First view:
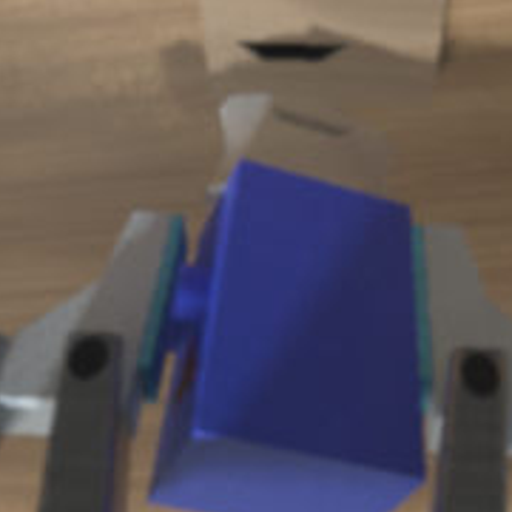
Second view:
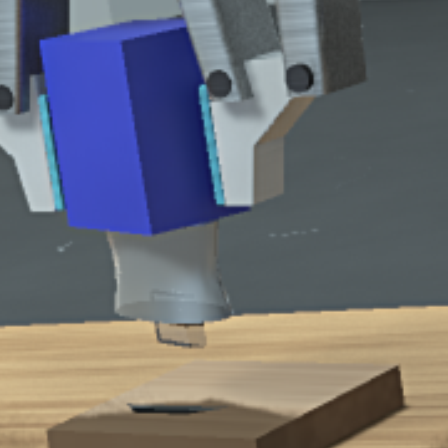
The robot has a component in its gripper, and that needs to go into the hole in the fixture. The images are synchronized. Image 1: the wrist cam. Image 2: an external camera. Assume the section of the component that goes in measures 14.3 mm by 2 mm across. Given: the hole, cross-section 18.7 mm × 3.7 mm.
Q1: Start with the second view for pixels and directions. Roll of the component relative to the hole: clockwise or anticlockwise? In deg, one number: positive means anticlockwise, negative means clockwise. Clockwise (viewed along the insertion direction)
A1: -21
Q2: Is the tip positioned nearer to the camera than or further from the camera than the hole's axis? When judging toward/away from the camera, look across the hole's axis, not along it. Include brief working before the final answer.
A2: The second view: tip at x=178, y=343, hole at x=168, y=409
The first view: tip at x=311, y=103, hole at x=291, y=52
Let g be the gap along the axis, d the offset away from the second view's camera, and s the offset to the right in the second view
s ≈ 3.4 mm
In the second view it looks 10.6 mm out along the axis: 0.97 g + 0.24 d = 10.6
In the first view it looks 8.2 mm out along the axis: 0.73 g - 0.51 d - 0.46 s = 8.2
Solving: g = 11.6 mm, d = -2.6 mm
Answer: Nearer
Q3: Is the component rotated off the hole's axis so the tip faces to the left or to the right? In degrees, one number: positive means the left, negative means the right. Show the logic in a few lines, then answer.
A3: Tip at x=178, y=343
50 mm back along its center line: x=132, y=52
If it were straight, that would be at x=131, y=53
The difference has a component of 1.5 px to the right
At about 6.02 px/mm, that's 1.5 / 6.02 = 0.2 mm
Its tail end leans asin(0.2 / 50) = 0° that way
Answer: 0
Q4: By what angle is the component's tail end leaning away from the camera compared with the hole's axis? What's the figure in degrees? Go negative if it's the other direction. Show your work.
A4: If it were straight, the component would be seen about 77° from end-on
It's seen about 78° from end-on
Its tail end leans 78 - 77 = 1° further from the camera, so its tip points nearer to the camera
Answer: +1
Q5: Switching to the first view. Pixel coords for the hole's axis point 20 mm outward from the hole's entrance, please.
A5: x=281, y=144
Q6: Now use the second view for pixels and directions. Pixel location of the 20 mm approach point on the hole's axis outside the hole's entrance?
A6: x=149, y=295
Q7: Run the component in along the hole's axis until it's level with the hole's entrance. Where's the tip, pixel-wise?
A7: x=189, y=410
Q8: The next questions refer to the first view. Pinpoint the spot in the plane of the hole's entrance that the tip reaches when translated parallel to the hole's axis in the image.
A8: x=314, y=53
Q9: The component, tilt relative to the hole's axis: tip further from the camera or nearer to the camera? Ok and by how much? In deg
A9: Further, 1°
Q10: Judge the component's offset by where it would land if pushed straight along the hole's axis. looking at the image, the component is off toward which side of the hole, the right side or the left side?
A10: the right side
